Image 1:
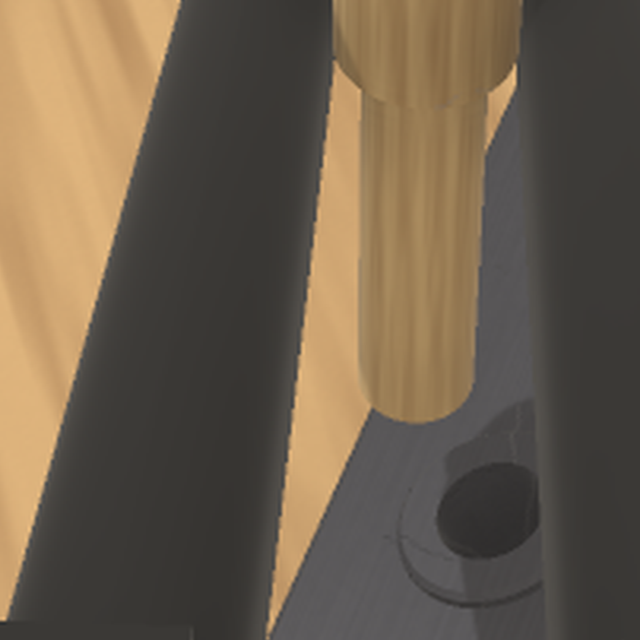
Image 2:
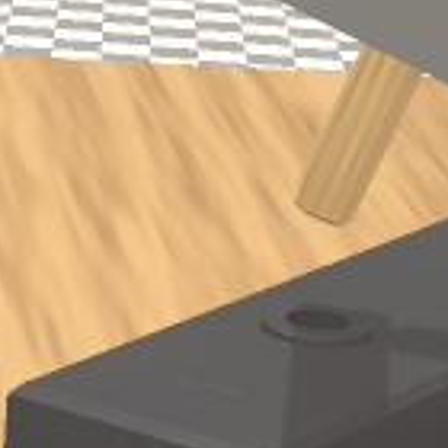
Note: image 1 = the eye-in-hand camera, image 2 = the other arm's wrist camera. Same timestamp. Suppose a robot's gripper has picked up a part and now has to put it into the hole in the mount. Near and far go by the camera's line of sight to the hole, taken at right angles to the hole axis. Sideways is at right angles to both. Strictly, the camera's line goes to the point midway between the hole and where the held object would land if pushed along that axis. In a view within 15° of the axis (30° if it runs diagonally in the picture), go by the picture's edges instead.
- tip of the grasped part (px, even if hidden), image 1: (415, 382)
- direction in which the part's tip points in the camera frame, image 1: [-0.03, 0.80, 0.60]
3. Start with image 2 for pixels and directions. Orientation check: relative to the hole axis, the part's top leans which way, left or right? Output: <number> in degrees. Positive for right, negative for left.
19
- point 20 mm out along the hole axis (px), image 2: (337, 144)
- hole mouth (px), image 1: (490, 510)
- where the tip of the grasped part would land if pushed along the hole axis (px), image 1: (472, 499)
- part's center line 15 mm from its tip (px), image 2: (377, 91)
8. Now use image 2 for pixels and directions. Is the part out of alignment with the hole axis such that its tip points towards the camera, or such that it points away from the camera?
away
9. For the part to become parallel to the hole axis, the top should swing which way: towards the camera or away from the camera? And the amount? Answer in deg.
away, 4°
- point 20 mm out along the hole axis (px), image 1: (394, 307)
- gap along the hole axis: 12.0 mm
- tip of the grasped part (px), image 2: (319, 211)
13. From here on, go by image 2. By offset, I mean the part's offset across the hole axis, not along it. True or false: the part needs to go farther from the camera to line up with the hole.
False
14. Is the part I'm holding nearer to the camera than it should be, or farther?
It's farther than it should be.
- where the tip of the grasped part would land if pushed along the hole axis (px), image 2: (308, 315)
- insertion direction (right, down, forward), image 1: [0.30, 0.78, 0.55]
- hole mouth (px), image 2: (317, 319)
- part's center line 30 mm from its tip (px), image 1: (426, 33)
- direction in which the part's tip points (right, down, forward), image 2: [-0.38, 0.81, 0.44]
